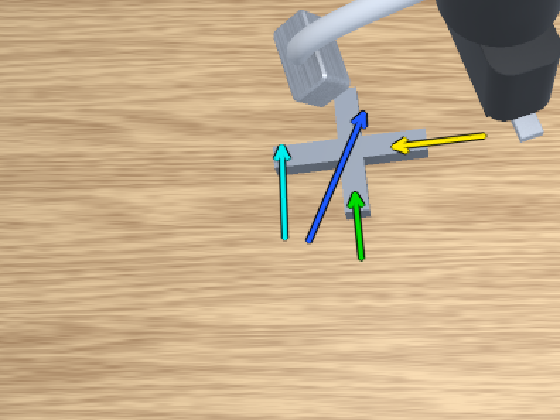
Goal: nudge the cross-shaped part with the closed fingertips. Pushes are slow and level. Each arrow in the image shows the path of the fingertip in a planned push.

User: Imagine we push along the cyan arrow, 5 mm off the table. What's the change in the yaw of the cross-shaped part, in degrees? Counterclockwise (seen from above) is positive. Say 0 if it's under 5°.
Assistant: -25
